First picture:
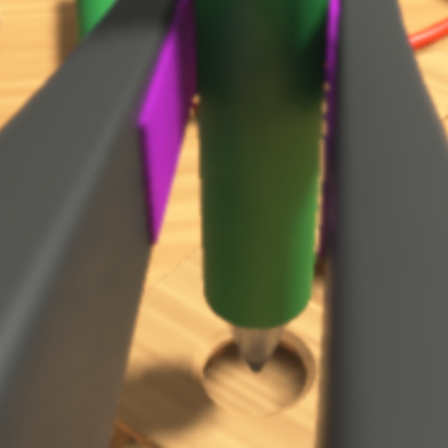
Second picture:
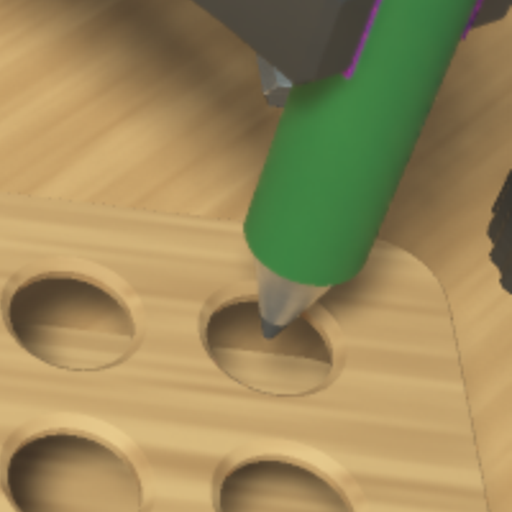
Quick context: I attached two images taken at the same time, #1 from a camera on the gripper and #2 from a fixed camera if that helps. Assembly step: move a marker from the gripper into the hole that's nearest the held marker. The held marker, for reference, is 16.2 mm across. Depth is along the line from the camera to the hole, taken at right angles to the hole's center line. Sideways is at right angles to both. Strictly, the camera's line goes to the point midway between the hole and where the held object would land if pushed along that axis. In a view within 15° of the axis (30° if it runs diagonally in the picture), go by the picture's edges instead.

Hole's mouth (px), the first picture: (254, 368)
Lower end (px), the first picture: (256, 369)
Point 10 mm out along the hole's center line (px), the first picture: (253, 330)
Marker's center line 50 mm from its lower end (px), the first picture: (260, 138)
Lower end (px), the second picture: (268, 334)
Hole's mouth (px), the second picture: (272, 337)
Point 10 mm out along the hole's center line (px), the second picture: (290, 291)
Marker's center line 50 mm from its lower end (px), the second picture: (366, 80)
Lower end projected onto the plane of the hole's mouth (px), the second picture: (268, 335)
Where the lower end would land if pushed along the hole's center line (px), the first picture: (256, 370)

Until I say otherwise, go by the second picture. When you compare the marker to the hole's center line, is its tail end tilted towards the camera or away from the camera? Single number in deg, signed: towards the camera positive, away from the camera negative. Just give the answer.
1

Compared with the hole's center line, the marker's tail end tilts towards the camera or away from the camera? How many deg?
Towards, 1°

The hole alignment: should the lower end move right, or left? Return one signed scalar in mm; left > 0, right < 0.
-0.6
